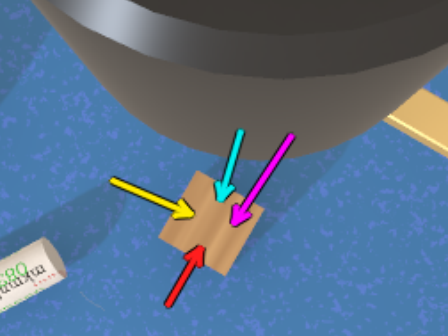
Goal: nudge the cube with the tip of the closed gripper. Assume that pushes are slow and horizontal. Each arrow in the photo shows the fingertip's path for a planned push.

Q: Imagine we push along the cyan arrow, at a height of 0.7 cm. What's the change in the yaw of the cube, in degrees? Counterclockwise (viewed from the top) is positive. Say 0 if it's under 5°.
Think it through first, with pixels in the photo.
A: The push goes from (240, 131) to (220, 198).
In the photo, it goes mostly down.
The center of mass is at (212, 224).
The push's line passes through the center of mass.
Pushing down, through the center of mass, slides it with almost no turn.
Answer: 0
